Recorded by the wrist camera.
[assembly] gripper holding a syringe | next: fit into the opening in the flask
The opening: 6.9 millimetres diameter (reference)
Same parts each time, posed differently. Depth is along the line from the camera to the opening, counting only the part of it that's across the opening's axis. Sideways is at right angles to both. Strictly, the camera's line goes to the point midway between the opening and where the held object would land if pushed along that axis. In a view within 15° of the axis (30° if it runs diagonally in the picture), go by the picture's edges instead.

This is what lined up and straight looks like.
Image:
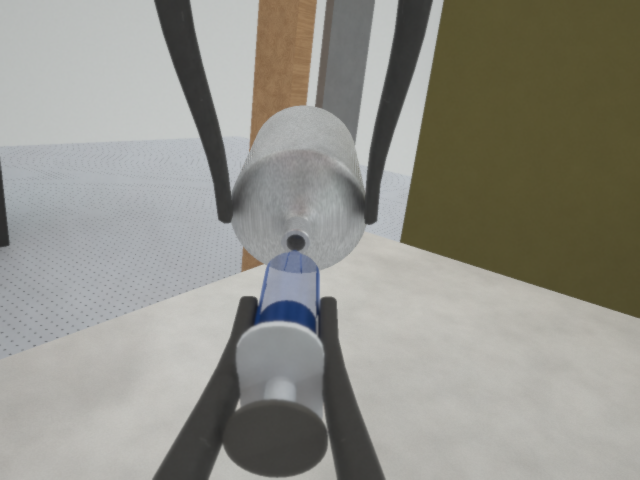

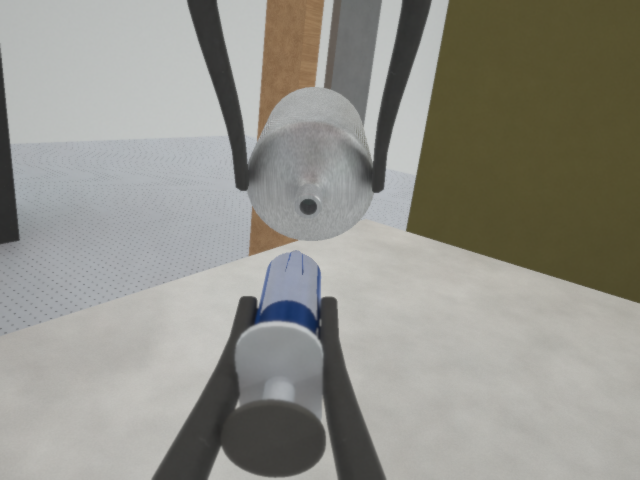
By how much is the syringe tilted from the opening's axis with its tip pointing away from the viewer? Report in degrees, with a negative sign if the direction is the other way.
0
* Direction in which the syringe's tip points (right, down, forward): [0.02, -0.46, 0.89]

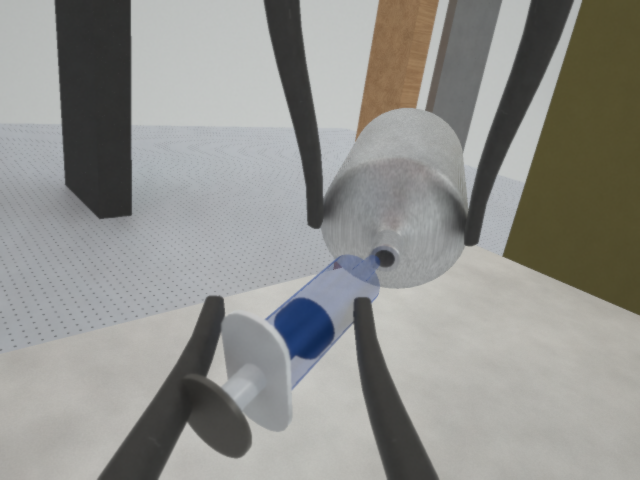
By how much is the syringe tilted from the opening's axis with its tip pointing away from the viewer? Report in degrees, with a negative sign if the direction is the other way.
-4
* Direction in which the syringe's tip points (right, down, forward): [0.55, -0.41, 0.73]

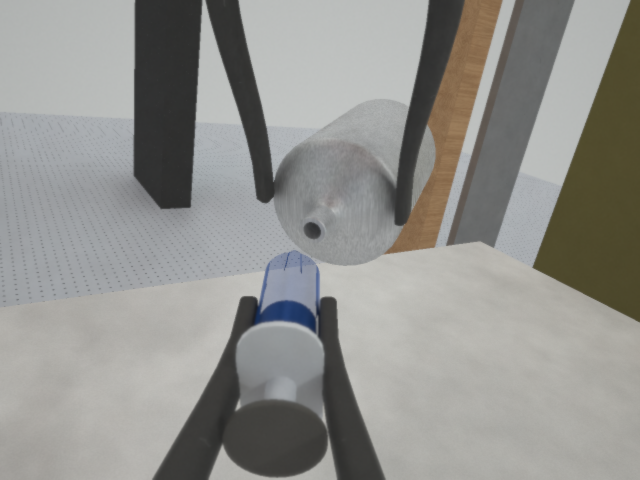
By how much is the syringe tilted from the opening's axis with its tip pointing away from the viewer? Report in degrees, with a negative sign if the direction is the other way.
13
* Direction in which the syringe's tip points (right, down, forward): [0.00, -0.46, 0.89]

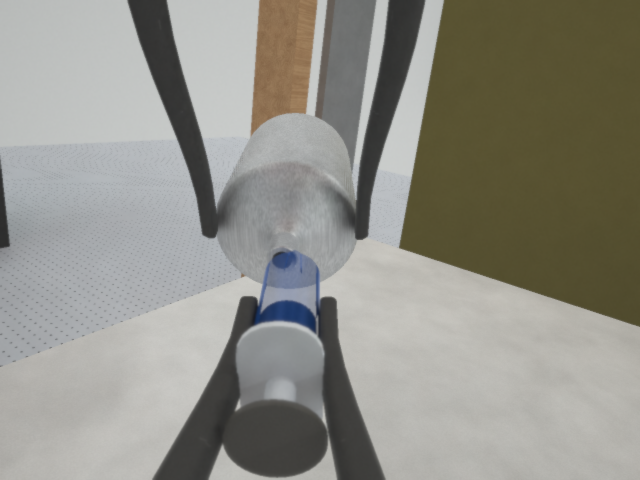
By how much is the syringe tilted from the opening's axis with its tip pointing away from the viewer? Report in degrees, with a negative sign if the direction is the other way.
0
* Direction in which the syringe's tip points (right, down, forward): [0.00, -0.46, 0.89]

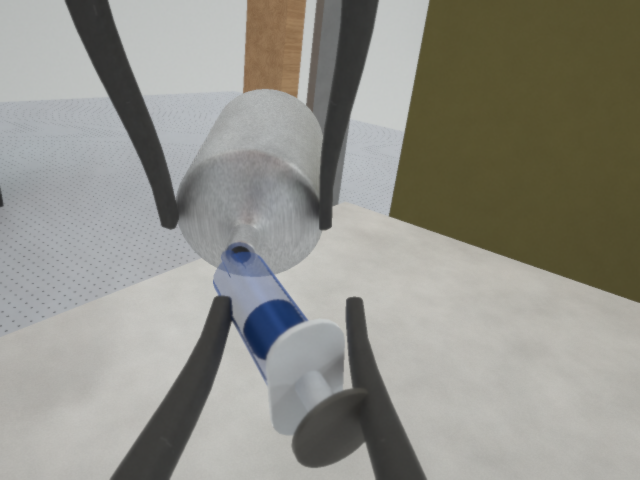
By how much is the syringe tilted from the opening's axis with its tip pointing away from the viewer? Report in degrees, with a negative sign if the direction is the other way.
10
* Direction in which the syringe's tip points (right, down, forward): [-0.46, -0.46, 0.76]

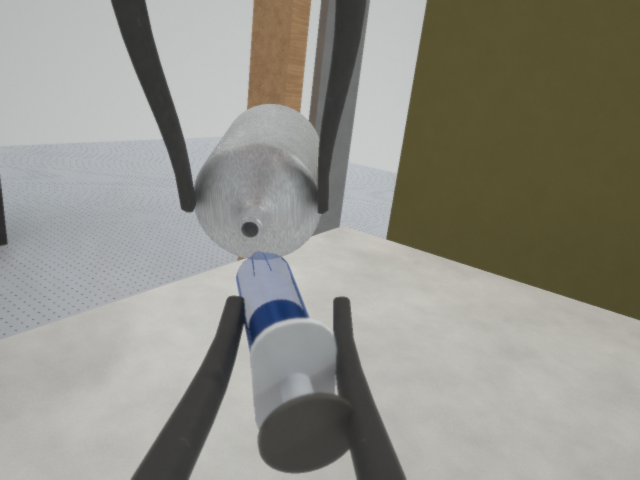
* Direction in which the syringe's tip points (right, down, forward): [-0.25, -0.45, 0.86]

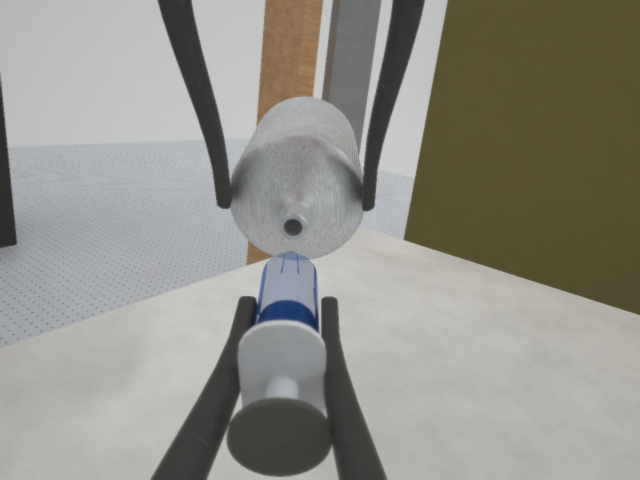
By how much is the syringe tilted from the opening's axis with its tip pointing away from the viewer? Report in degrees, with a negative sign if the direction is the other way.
1
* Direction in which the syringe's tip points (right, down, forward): [-0.02, -0.45, 0.89]
